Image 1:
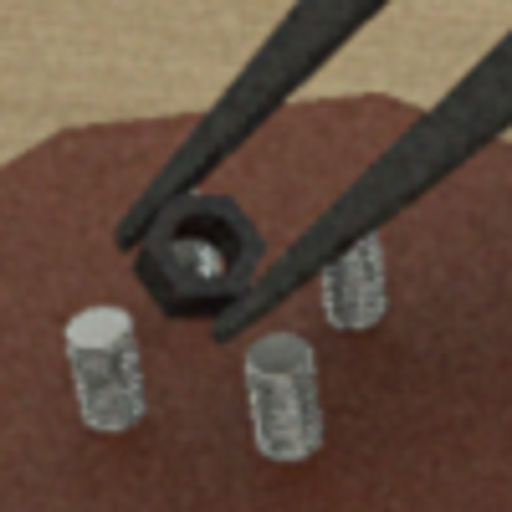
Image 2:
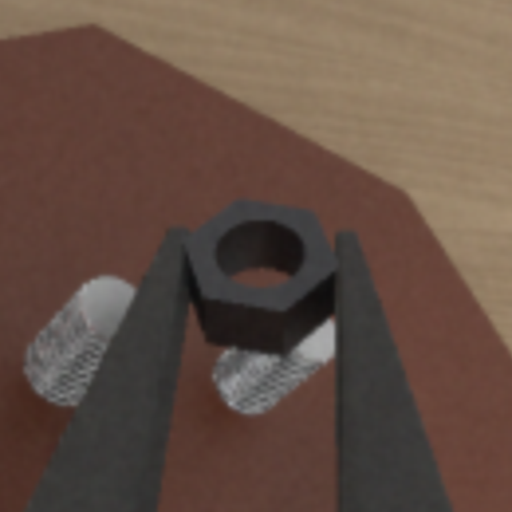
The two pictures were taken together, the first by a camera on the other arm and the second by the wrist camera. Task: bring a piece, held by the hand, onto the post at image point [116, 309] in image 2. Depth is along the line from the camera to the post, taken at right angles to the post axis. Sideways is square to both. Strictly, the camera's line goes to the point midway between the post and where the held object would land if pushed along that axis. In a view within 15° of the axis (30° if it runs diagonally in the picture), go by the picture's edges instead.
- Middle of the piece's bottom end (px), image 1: (191, 271)
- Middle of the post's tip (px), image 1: (278, 353)
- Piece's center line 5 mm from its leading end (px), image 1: (200, 255)
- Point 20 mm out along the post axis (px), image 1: (262, 242)
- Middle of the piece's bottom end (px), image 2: (261, 301)
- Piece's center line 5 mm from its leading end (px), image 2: (260, 273)
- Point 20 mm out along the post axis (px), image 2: (200, 221)
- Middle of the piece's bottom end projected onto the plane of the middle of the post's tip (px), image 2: (216, 342)
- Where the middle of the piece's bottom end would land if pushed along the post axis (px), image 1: (201, 326)
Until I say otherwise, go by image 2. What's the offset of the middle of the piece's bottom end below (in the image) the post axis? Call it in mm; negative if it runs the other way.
11.4
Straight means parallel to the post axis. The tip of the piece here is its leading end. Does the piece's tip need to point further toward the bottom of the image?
No
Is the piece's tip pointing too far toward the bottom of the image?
Yes
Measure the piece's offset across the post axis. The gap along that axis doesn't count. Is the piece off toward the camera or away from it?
away
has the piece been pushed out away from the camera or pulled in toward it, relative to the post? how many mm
pushed out away from the camera, 8.1 mm
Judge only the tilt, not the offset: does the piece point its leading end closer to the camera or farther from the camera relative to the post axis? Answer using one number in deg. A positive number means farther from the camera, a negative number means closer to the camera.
15
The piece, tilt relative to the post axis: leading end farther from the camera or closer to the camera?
Farther
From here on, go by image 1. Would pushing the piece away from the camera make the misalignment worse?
Yes
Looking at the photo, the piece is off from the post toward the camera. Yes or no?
No
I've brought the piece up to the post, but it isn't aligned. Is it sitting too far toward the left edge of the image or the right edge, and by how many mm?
The left edge, 10.5 mm
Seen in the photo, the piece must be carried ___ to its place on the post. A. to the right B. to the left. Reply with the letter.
A
